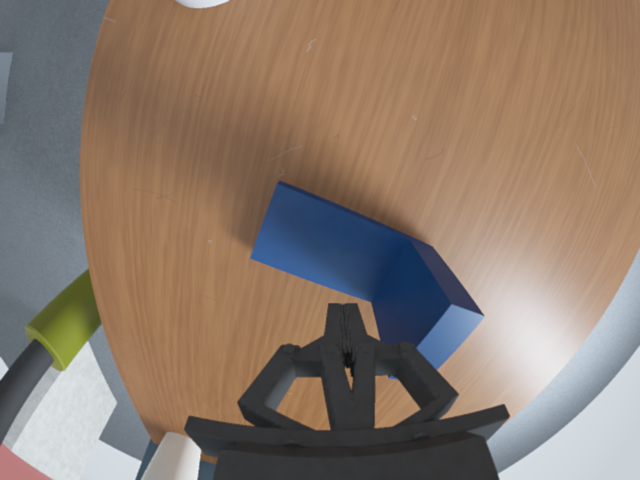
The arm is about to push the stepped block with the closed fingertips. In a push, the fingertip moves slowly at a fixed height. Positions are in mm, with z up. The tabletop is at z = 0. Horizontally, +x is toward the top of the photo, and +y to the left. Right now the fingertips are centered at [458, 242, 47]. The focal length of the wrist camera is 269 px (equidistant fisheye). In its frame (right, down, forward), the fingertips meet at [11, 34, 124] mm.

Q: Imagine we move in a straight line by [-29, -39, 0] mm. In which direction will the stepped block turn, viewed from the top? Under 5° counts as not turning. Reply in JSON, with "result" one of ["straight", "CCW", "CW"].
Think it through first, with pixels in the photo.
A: The push goes from [342, 311] to [409, 348].
In the photo, it goes mostly right.
The center of mass is at [386, 284]. Projected to the push's height, it's at [395, 309].
The push's line passes below the center of mass.
Pushing right, below the center of mass, turns it counterclockwise.
Answer: {"result": "CCW"}
